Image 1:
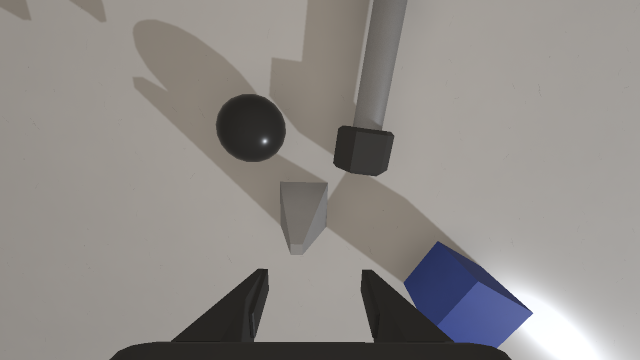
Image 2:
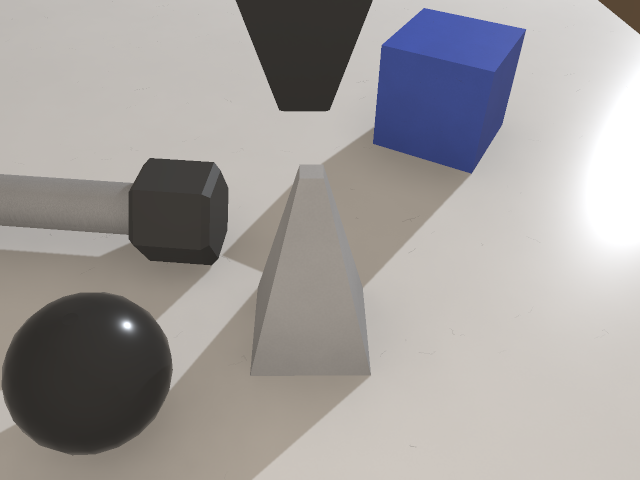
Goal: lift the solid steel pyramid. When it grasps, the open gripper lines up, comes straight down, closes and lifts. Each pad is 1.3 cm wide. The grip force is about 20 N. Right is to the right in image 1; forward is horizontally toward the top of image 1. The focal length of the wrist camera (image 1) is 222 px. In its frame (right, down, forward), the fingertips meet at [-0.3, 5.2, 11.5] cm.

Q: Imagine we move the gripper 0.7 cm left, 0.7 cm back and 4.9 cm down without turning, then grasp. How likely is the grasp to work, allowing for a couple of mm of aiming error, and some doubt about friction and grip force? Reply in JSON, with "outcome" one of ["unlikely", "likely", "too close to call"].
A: {"outcome": "likely"}

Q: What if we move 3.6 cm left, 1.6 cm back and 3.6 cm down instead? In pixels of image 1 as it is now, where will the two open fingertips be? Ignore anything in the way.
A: [229, 263] and [299, 264]

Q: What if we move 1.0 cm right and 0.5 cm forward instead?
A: [288, 271] and [381, 272]

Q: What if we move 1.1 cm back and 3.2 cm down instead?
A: [279, 259] and [351, 260]

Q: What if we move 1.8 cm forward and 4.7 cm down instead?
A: [281, 210] and [349, 211]
